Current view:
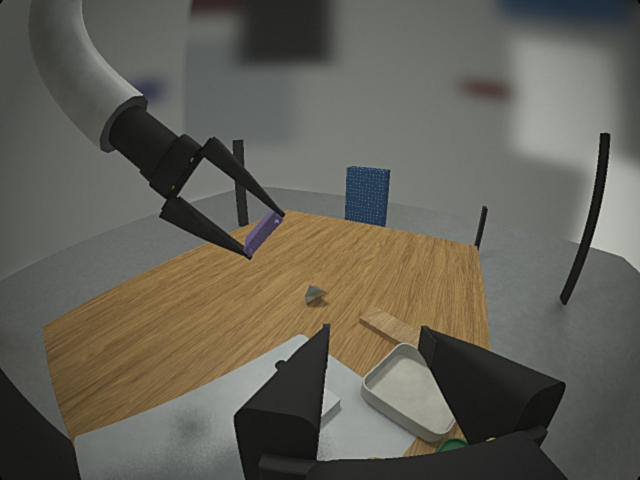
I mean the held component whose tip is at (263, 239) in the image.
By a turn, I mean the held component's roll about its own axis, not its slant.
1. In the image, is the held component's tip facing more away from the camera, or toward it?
Toward

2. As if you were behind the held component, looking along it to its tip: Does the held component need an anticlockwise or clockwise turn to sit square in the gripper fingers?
Clockwise

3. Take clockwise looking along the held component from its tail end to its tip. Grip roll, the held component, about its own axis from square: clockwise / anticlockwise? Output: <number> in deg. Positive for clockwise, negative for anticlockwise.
-4.2

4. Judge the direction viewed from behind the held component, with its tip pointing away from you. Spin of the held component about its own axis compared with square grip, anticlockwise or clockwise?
Anticlockwise
